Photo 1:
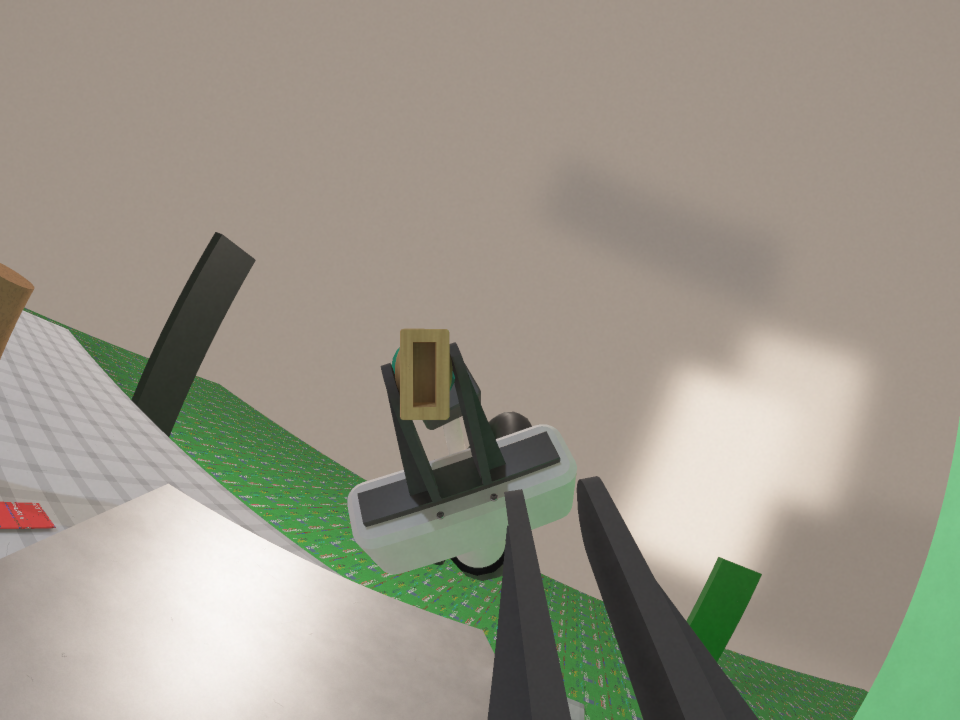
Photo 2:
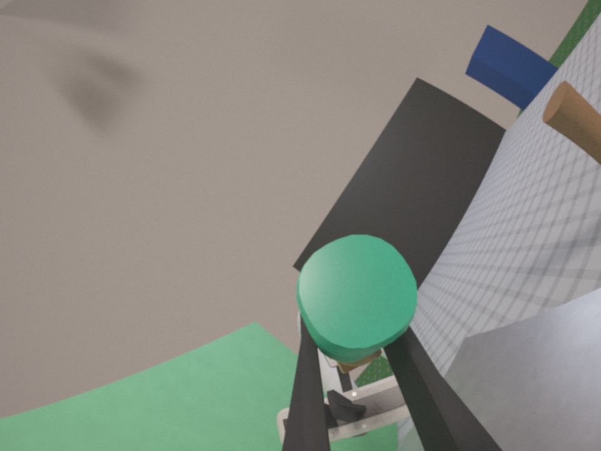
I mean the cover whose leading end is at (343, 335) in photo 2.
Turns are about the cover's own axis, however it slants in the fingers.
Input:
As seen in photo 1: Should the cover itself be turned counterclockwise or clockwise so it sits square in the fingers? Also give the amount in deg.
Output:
17.6 degrees counterclockwise
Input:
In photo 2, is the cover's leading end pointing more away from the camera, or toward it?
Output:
Away
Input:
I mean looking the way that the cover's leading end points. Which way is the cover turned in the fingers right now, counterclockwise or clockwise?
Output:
Counterclockwise
